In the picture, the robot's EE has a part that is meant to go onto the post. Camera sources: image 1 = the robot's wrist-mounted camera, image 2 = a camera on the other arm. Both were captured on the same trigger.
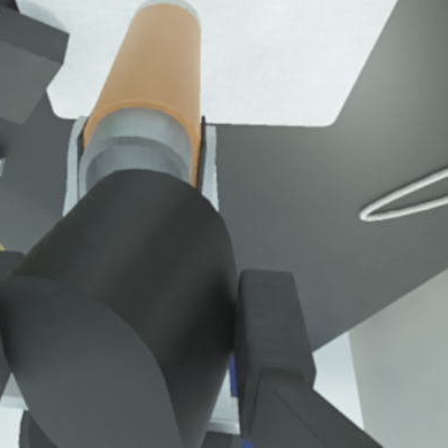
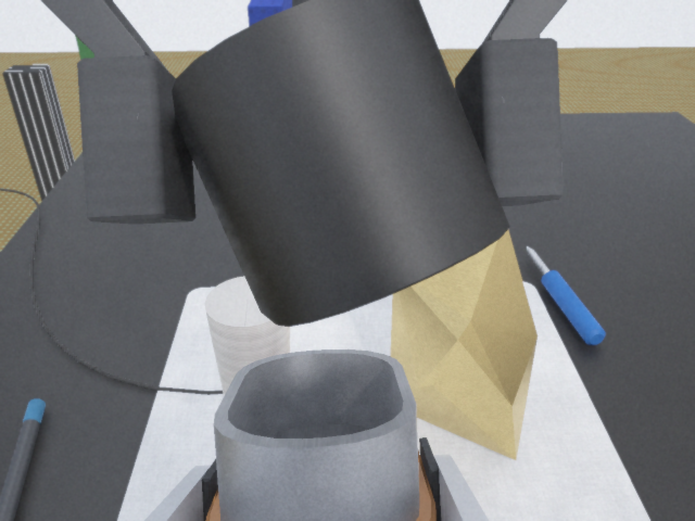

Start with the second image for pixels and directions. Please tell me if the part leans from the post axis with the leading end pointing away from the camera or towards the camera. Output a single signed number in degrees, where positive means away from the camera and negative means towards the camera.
-1

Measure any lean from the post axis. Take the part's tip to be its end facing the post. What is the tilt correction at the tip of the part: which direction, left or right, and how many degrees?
Left, 20°

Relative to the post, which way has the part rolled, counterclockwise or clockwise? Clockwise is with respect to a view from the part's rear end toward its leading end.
counterclockwise

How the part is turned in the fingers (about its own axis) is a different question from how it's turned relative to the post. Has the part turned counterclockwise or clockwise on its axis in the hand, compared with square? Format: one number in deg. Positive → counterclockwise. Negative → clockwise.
+14

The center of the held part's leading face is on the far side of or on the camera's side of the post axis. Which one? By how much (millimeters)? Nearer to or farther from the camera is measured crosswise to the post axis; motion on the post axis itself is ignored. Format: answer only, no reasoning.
0 mm

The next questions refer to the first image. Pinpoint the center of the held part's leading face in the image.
(164, 263)

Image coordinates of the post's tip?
(134, 207)

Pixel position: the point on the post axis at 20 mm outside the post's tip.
(122, 270)

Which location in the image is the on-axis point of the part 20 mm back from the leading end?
(119, 337)

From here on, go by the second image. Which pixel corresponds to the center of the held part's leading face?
(372, 271)

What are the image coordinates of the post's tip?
(317, 387)

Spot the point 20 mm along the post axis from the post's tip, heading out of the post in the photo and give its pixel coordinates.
(310, 253)

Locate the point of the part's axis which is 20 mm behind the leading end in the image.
(317, 142)

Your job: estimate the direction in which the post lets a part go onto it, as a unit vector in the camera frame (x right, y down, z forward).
[0.05, 0.99, 0.11]

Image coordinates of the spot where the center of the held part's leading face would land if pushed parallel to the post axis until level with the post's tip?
(377, 384)

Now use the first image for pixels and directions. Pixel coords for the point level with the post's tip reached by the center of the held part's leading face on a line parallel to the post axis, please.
(169, 211)

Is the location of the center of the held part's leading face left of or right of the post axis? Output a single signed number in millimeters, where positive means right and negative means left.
+9

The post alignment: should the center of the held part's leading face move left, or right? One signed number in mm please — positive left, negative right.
+9
